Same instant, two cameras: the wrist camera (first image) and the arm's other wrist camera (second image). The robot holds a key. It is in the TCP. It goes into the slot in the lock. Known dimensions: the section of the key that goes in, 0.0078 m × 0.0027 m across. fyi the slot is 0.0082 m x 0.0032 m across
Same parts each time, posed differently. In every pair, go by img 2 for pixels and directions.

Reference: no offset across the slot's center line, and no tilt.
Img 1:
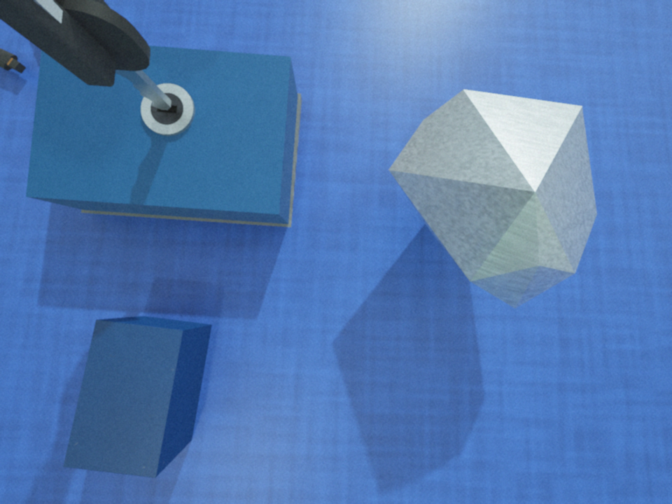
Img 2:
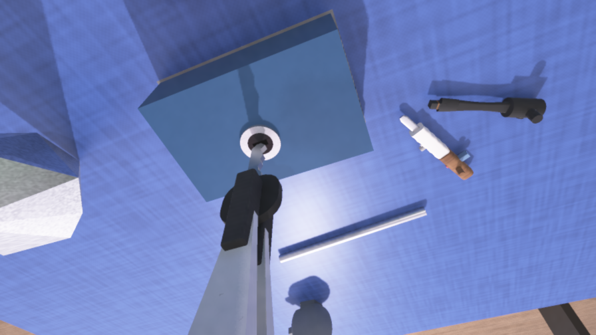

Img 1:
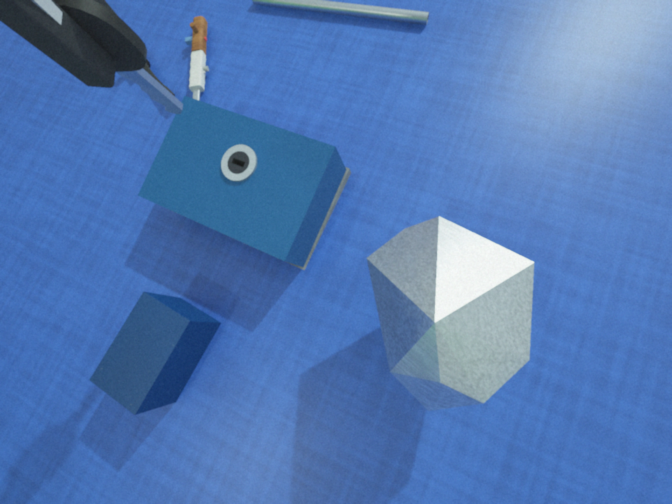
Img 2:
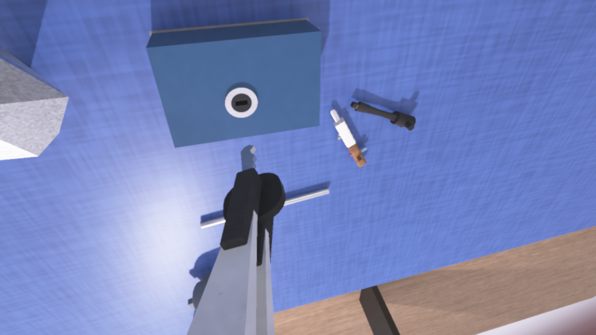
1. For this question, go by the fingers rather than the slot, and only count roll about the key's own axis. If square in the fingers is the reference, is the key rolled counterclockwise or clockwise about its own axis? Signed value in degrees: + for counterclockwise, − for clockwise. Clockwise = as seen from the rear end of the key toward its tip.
0.3
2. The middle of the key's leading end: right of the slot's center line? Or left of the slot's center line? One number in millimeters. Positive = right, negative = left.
-3.1
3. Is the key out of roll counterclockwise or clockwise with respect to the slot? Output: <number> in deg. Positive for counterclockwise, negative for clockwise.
19.7
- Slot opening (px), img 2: [241, 103]
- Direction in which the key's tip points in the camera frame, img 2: [-0.17, -0.55, 0.82]

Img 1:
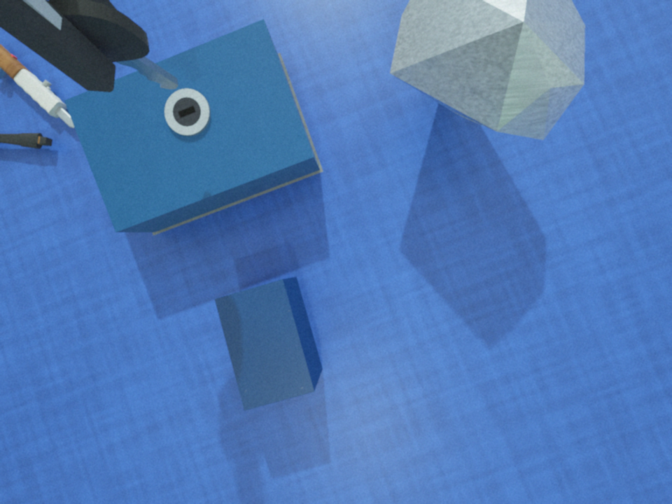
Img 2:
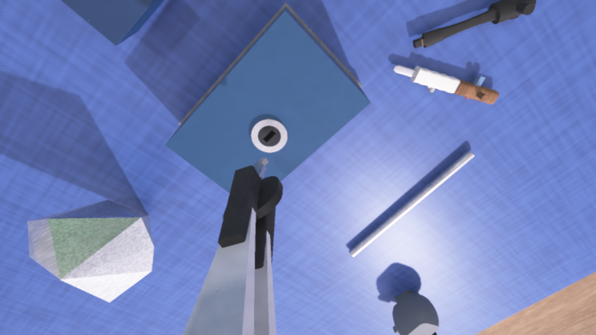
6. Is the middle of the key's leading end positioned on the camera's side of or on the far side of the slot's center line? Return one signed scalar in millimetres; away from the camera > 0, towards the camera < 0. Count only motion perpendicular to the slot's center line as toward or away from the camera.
5.1
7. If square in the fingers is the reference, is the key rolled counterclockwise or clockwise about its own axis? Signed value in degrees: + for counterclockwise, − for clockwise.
7.6
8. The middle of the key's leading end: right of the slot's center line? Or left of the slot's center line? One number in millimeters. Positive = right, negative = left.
-2.2
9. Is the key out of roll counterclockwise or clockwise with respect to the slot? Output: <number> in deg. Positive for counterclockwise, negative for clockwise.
-15.8
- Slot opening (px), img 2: [269, 136]
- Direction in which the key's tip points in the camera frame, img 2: [-0.01, -0.40, 0.92]
